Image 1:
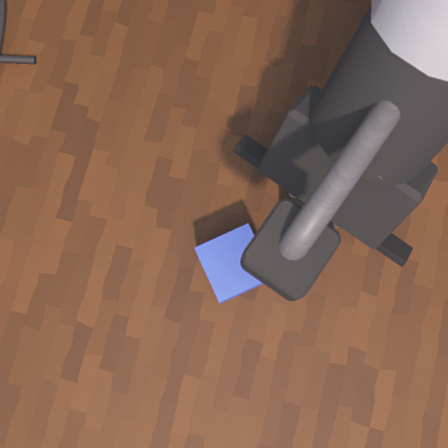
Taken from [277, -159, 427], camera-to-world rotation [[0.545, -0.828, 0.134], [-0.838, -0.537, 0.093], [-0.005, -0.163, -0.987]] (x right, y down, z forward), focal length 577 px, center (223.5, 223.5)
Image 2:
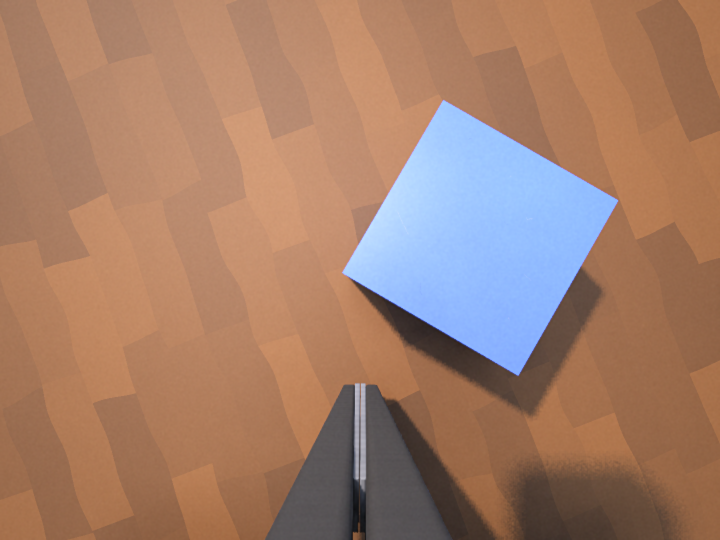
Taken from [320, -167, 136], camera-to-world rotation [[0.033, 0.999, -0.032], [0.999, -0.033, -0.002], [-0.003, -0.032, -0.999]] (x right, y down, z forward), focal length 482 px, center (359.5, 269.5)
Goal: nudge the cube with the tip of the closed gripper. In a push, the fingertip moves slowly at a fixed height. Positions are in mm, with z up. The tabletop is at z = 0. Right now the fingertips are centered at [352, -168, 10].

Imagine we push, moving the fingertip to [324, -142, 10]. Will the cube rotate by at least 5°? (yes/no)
yes

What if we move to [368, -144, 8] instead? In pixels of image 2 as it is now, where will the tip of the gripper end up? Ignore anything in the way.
[452, 464]
